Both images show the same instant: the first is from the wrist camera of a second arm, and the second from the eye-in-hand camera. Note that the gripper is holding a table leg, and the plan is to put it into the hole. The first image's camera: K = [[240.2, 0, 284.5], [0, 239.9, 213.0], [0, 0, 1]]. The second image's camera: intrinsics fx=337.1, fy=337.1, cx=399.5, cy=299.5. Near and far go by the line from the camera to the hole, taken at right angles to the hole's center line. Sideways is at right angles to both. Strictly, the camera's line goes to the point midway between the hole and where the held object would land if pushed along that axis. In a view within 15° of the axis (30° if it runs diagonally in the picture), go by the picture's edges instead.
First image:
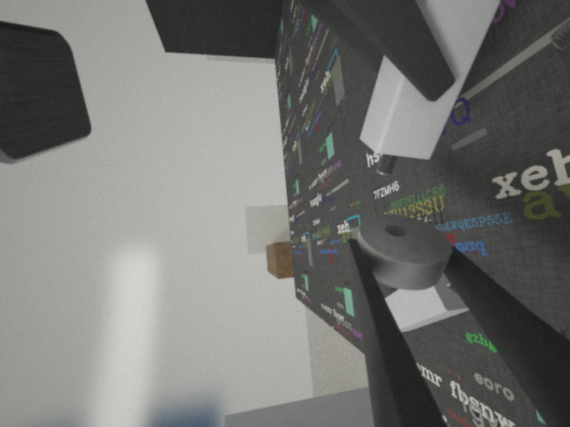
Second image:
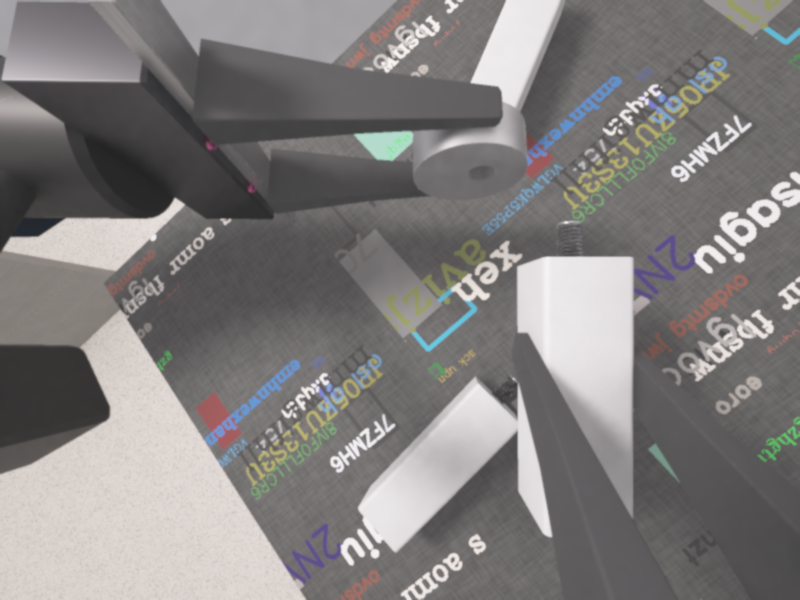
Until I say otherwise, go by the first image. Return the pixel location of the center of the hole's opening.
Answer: [395, 230]
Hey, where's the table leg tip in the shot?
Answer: [383, 172]
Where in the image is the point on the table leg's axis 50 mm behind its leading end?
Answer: [415, 84]
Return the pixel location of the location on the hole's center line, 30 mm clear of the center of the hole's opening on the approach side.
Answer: [409, 180]
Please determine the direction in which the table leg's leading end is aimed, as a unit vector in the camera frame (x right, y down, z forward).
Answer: [-0.13, 0.85, 0.51]
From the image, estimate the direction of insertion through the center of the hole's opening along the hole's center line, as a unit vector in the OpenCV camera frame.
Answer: [0.00, 0.86, 0.51]
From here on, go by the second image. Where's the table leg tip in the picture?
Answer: [569, 223]
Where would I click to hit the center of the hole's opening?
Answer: [480, 173]
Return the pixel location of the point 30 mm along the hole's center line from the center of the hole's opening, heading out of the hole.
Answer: [484, 244]
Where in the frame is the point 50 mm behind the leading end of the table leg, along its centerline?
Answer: [569, 348]
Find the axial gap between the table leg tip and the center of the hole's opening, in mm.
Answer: 21.3 mm
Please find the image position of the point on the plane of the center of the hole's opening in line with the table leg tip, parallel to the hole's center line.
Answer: [564, 174]
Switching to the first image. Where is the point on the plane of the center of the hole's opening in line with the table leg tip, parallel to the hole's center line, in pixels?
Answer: [376, 201]
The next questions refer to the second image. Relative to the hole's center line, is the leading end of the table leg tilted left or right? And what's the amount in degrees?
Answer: right, 4°
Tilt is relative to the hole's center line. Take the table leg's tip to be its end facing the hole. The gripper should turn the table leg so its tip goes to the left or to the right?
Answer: So the tip goes to the left.
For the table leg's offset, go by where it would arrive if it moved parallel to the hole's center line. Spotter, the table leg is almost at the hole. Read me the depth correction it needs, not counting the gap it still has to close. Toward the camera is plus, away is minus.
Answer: +14.1 mm
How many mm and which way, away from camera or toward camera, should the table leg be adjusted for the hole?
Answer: 14.1 mm toward the camera.
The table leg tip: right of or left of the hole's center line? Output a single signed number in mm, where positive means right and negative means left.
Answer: 32.0
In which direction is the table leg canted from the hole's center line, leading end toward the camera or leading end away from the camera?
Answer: toward
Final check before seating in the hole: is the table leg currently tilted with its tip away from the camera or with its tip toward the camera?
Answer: It is tilted with its tip 7° toward the camera.
